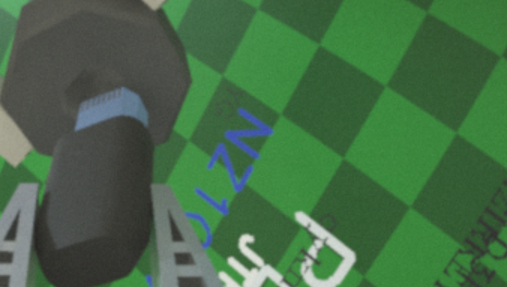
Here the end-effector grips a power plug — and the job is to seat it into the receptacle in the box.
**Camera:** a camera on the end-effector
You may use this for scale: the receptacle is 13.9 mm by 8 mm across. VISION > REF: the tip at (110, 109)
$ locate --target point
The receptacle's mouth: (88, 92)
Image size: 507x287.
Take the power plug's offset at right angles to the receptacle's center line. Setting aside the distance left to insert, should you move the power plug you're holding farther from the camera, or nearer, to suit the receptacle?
Nearer

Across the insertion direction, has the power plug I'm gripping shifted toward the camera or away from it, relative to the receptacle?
It has shifted away from the camera.

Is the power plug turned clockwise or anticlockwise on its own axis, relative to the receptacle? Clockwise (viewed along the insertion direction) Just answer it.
clockwise

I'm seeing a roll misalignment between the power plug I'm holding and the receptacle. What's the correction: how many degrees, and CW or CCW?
26° CCW

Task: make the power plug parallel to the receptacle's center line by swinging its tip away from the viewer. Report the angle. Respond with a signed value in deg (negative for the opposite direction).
-1

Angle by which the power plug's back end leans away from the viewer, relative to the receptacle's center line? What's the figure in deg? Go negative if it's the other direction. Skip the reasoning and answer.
-1

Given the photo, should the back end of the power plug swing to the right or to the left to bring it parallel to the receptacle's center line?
right

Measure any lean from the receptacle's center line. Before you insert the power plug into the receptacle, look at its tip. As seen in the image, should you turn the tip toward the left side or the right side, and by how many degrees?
The left side, 5 degrees

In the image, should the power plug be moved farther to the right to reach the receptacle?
No

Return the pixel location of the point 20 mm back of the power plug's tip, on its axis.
(101, 165)

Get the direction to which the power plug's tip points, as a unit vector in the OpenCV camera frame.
[0.08, -0.65, 0.75]

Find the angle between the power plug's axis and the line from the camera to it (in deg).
30°

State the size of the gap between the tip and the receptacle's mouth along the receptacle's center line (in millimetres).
1.7 mm

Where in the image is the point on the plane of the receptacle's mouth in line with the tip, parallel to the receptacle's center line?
(110, 105)

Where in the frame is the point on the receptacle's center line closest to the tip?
(88, 96)

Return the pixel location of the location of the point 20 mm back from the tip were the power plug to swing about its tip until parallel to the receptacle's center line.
(111, 167)
